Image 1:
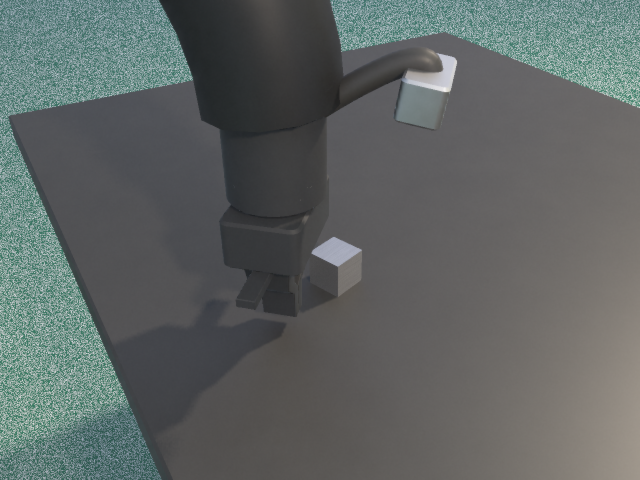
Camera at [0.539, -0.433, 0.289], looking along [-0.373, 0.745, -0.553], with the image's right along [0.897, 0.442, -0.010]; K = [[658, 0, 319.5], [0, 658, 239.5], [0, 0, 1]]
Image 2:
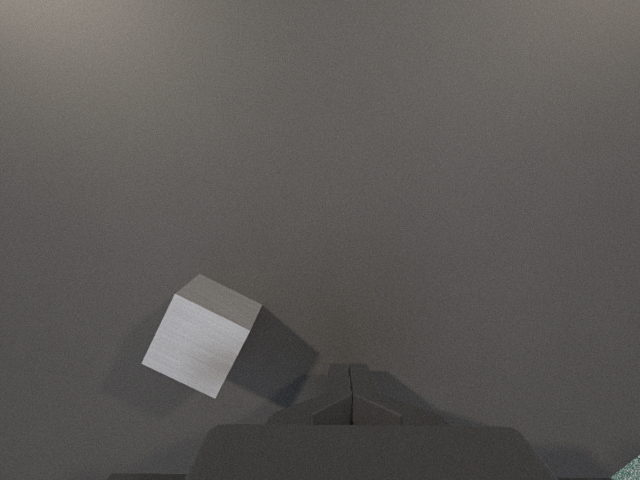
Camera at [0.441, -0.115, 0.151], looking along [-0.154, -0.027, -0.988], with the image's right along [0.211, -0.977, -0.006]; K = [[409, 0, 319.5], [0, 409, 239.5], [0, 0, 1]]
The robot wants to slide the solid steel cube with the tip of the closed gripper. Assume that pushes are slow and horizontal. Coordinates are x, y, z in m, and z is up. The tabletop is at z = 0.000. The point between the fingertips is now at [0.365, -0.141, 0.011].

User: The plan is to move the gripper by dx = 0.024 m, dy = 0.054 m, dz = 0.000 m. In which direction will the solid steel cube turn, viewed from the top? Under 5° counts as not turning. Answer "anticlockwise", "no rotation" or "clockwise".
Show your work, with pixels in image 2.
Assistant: The push goes from [348, 392] to [214, 300].
In image 2, it goes mostly left.
The center of mass is at [206, 331].
The push's line passes above the center of mass.
Pushing left, above the center of mass, turns it counterclockwise.
Answer: anticlockwise

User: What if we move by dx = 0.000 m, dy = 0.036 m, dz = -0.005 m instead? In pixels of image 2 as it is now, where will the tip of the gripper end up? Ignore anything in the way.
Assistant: [254, 366]
